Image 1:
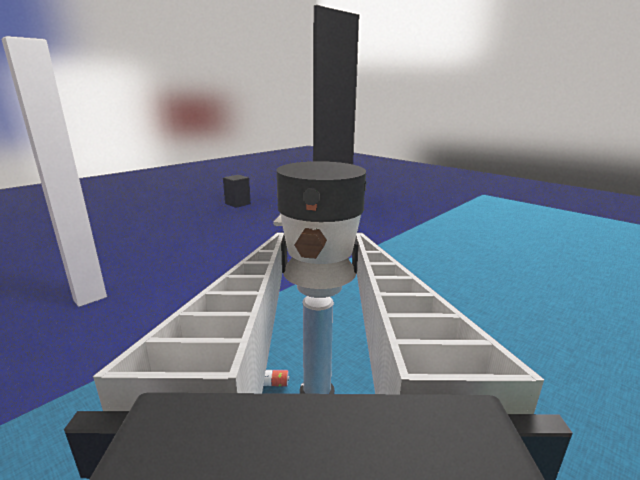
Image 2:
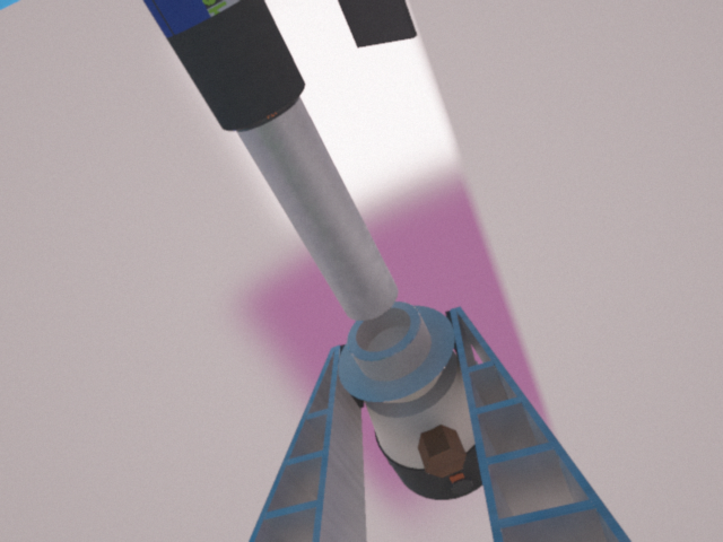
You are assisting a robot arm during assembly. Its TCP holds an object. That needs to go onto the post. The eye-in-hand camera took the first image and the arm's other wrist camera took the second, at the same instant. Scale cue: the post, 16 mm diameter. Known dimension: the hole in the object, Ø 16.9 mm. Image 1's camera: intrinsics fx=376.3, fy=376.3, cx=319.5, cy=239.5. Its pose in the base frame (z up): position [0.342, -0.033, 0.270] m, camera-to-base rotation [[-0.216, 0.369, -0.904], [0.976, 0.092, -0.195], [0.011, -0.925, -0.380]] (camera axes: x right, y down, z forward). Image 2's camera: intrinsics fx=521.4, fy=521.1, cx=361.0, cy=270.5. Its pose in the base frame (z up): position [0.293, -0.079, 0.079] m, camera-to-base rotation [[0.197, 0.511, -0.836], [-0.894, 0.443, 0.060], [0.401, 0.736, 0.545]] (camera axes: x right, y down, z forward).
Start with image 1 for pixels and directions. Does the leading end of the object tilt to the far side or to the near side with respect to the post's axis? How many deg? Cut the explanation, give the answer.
0 deg
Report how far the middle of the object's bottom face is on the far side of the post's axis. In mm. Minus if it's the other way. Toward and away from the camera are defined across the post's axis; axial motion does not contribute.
-1.7
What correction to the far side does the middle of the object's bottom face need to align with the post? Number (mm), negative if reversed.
1.7
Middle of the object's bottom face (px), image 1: (319, 286)
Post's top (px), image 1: (318, 300)
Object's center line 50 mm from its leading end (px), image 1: (321, 190)
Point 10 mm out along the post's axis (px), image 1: (318, 283)
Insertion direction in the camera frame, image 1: [-0.01, 0.92, 0.38]
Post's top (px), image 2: (372, 302)
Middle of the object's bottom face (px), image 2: (382, 329)
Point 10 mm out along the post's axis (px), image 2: (386, 326)
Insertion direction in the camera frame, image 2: [-0.40, -0.74, -0.54]
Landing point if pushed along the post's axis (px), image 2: (370, 307)
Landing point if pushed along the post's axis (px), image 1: (319, 301)
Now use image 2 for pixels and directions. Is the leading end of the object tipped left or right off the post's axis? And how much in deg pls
0 deg
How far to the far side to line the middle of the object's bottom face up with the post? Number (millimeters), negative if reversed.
1.4
